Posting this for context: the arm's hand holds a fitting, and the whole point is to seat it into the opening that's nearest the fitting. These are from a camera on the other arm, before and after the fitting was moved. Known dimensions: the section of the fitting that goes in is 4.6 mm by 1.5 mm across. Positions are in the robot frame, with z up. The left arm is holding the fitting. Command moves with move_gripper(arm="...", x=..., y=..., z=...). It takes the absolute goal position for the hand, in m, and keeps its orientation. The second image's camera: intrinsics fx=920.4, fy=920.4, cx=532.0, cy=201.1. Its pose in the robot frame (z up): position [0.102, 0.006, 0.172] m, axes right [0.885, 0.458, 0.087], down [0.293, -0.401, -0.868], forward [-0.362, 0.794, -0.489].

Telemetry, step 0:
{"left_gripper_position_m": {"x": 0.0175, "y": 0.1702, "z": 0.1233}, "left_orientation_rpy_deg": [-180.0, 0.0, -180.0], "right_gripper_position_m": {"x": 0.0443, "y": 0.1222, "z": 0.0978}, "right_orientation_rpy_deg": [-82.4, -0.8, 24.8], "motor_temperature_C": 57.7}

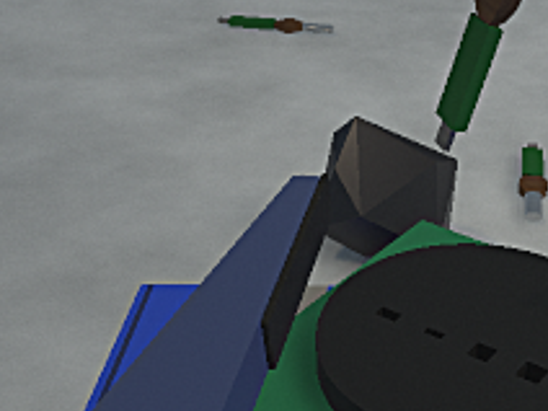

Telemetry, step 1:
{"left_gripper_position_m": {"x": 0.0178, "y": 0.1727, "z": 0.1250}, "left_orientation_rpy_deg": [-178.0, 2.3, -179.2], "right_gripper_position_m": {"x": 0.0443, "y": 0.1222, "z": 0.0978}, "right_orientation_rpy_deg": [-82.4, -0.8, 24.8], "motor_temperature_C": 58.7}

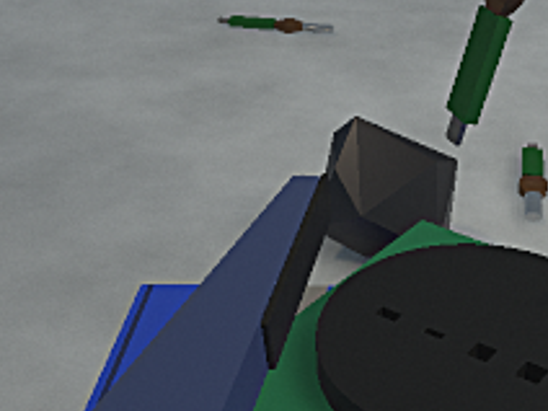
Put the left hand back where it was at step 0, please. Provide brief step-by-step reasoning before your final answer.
Now at {"x": 0.0178, "y": 0.1727, "z": 0.1250}
Move by {"x": -0.0003, "y": -0.0025, "z": -0.0017}
x: 0.0178 - 0.0003 = 0.0175
y: 0.1727 - 0.0025 = 0.1702
z: 0.1250 - 0.0017 = 0.1233
=> move_gripper(arm="left", x=0.0175, y=0.1702, z=0.1233)
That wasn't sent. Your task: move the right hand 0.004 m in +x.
move_gripper(arm="right", x=0.0483, y=0.1222, z=0.0978)
